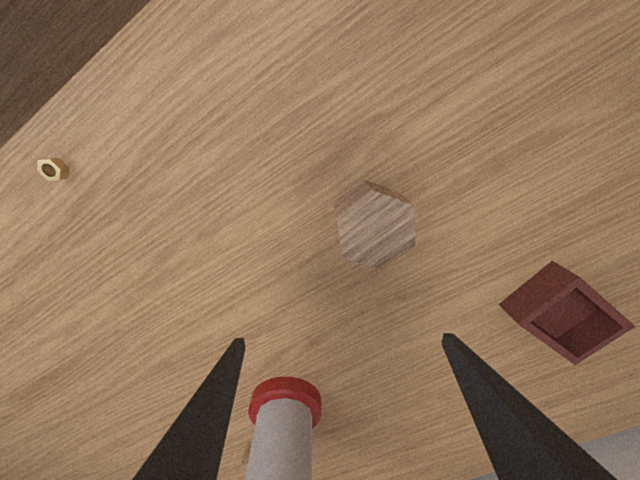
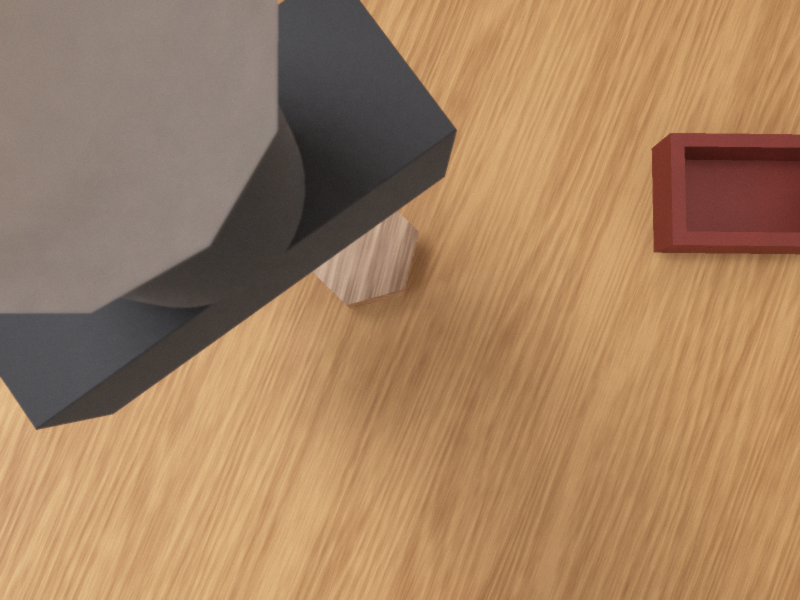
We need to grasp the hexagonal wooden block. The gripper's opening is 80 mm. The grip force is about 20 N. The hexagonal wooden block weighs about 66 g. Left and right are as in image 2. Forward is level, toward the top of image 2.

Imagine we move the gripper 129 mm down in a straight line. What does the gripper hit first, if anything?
The hexagonal wooden block
